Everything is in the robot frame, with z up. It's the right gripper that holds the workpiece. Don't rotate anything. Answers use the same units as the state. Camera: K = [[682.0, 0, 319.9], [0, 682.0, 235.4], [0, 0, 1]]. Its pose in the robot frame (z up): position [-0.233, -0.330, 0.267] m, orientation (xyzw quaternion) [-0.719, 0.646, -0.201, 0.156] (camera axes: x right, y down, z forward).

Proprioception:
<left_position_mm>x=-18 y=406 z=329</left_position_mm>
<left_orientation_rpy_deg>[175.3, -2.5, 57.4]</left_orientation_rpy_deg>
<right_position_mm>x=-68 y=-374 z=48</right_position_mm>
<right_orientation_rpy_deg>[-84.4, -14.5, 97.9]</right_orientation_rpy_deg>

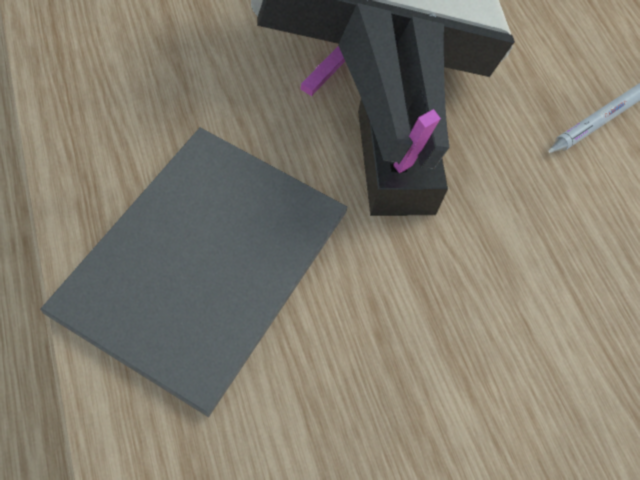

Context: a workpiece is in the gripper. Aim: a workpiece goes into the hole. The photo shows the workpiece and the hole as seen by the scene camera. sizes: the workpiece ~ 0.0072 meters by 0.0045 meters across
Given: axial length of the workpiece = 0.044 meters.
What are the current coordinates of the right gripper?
x=-68 y=-374 z=48
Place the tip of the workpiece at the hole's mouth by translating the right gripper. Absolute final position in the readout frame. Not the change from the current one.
x=-66 y=-373 z=43
